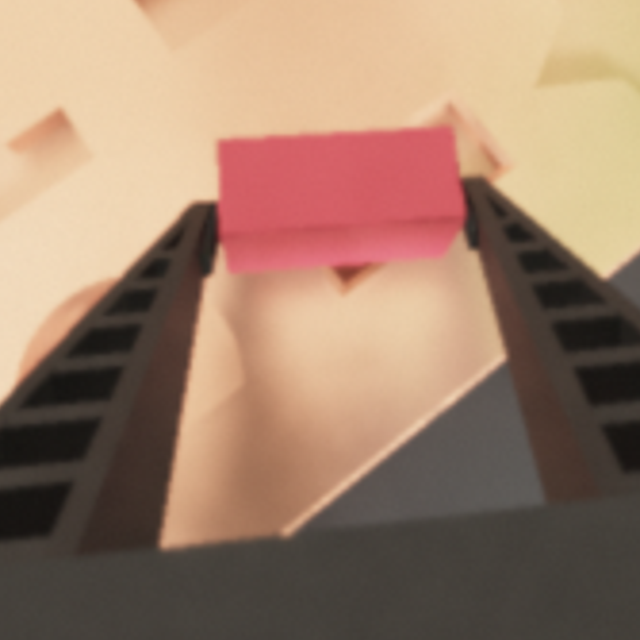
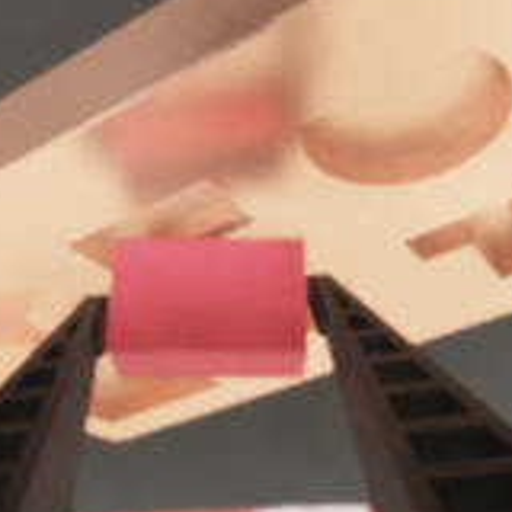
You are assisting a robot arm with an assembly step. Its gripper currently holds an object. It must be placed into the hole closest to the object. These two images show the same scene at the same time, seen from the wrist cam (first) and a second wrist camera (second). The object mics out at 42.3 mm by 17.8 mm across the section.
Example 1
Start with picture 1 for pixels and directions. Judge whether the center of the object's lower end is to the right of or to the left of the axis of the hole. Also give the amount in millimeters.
left, 13.3 mm
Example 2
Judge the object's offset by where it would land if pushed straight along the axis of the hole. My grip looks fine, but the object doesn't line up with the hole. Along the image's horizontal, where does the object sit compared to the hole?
To the left of it.
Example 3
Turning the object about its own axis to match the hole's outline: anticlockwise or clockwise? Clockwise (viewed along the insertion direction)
anticlockwise
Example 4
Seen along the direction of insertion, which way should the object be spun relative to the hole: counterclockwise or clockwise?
It should be spun counterclockwise.
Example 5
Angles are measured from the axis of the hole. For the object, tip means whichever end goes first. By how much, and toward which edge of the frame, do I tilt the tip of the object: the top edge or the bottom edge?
6° toward the top edge
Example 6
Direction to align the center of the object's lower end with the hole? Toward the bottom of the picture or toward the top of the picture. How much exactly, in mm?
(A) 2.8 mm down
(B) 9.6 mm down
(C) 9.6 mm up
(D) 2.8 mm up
C
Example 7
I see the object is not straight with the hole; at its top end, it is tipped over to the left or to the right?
It is tipped to the right.
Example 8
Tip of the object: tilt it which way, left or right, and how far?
6° to the right
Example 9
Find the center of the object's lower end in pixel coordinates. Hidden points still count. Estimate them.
(333, 222)
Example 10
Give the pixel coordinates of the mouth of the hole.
(399, 188)
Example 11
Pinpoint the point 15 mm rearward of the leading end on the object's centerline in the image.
(337, 199)
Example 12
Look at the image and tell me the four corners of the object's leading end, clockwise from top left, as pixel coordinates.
(228, 189), (429, 177), (439, 254), (231, 270)
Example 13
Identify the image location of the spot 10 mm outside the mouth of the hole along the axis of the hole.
(399, 177)
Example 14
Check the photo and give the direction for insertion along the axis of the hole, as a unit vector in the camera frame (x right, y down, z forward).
[-0.02, 0.28, 0.96]
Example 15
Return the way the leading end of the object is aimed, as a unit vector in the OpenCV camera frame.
[-0.12, 0.37, 0.92]
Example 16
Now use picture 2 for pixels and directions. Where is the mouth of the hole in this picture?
(154, 236)
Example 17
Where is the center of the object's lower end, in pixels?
(212, 254)
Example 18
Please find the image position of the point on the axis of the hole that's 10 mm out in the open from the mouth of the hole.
(156, 271)
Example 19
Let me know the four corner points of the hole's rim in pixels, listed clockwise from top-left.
(64, 252), (203, 186), (247, 220), (113, 279)
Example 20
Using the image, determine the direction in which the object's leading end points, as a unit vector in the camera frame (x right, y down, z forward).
[0.01, -0.89, 0.46]
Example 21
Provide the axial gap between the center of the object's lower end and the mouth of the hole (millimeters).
11.7 mm
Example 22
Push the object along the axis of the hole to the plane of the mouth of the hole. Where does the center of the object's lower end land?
(209, 212)
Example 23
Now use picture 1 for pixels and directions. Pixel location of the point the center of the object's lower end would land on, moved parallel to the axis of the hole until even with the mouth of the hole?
(336, 233)
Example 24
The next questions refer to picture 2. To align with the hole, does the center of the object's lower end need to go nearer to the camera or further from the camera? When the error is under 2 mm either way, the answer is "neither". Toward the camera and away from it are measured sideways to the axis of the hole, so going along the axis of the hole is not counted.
further
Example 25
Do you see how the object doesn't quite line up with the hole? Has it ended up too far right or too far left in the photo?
It's ended up too far right.
